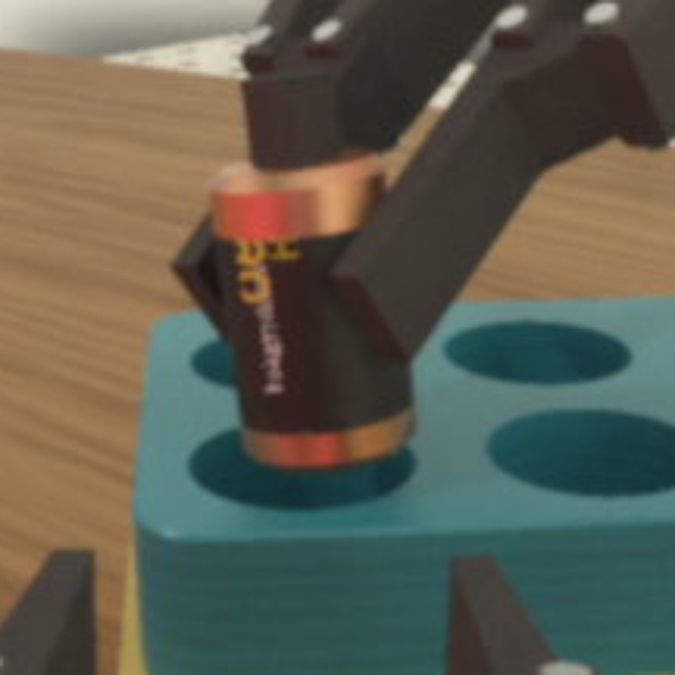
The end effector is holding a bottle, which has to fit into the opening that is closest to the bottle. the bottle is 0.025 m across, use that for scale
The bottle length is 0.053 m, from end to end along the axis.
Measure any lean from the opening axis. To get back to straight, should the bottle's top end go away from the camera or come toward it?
Toward
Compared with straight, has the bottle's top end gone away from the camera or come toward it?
Away
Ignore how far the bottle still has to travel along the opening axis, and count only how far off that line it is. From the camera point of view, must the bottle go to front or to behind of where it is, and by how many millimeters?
To behind, 4 mm
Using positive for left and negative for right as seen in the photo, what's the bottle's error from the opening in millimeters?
-4 mm
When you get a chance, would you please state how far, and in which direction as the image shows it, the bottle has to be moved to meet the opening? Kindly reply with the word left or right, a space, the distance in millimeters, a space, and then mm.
left 4 mm
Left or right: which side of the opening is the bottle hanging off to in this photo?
right
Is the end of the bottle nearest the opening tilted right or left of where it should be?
right
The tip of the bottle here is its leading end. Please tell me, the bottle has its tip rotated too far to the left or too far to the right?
Too far to the right.
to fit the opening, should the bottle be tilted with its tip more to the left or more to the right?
left
